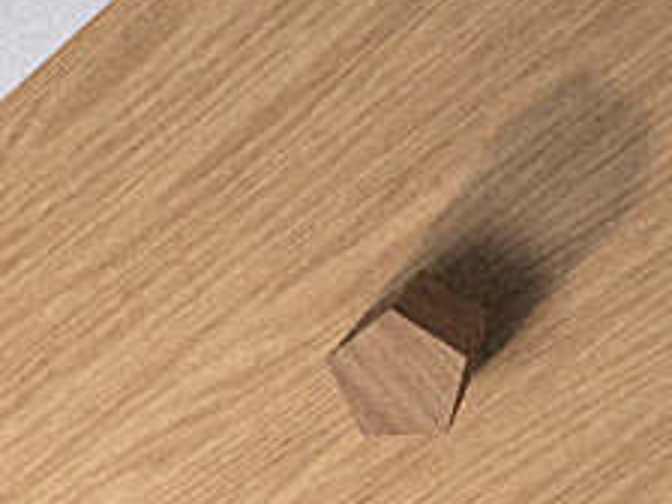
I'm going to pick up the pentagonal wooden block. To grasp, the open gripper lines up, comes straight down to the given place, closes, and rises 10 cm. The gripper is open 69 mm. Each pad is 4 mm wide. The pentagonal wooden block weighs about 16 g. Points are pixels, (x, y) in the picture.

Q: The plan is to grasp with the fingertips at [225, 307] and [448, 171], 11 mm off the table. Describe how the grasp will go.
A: The fingers miss it, and close on air.
